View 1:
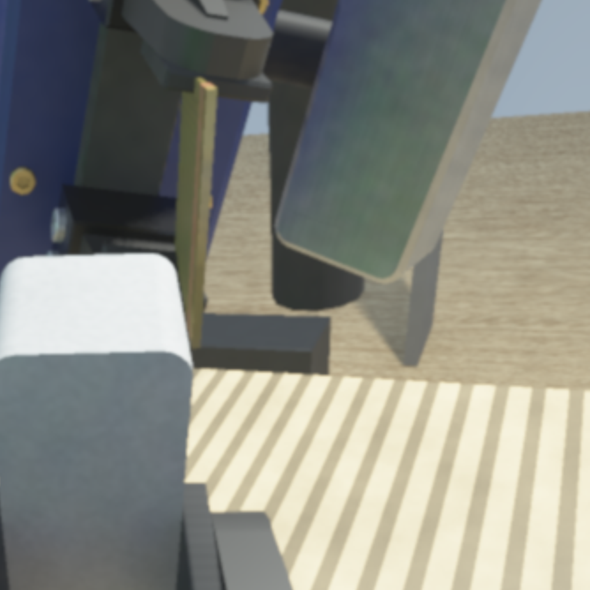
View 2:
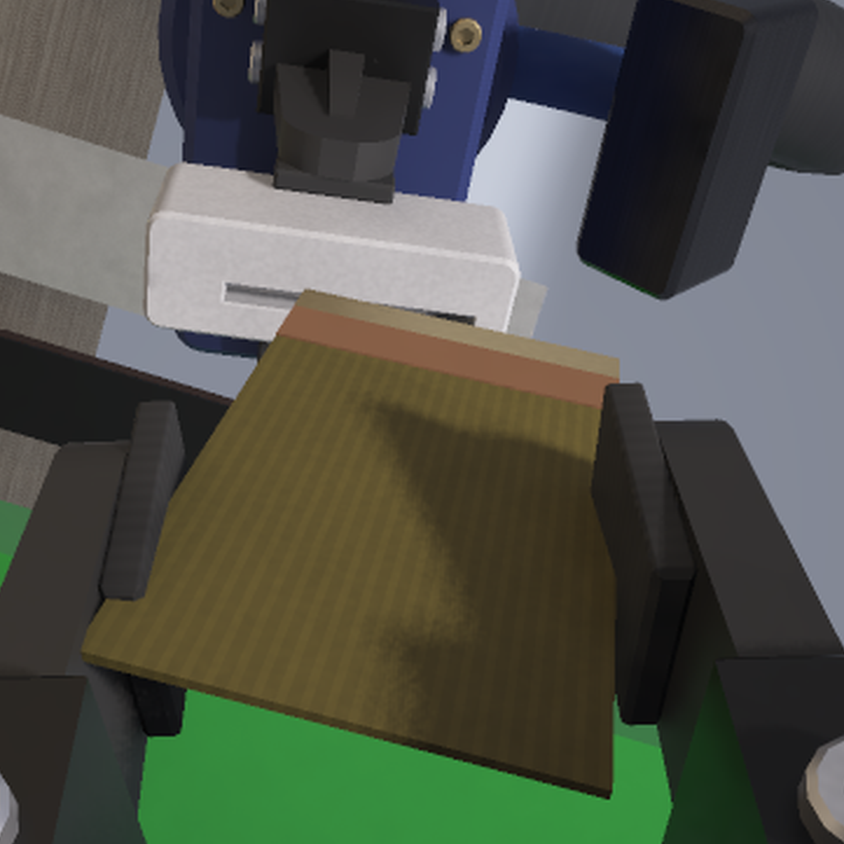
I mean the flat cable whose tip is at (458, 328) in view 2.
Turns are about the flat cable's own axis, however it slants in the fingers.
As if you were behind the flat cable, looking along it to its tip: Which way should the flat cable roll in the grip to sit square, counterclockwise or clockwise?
counterclockwise
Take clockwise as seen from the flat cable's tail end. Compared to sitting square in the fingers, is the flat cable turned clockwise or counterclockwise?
clockwise
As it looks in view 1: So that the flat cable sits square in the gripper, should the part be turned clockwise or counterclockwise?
clockwise
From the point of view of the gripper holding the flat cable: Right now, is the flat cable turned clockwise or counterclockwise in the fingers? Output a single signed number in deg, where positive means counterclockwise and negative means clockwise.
-11
